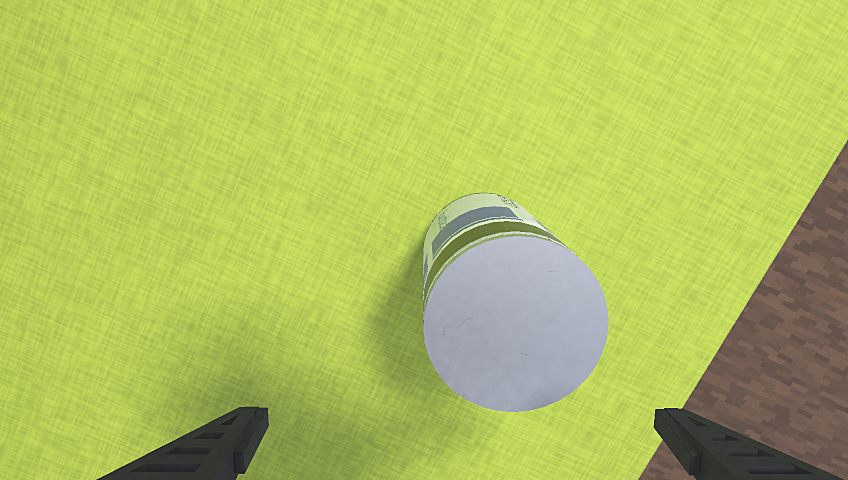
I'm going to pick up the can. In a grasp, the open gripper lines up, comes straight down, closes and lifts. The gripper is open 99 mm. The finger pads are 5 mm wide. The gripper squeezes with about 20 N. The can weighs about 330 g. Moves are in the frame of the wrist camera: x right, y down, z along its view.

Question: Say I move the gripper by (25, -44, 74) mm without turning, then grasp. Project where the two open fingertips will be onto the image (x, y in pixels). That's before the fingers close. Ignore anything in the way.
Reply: (386, 243) and (644, 244)

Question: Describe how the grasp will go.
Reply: It slips out as the fingers close.
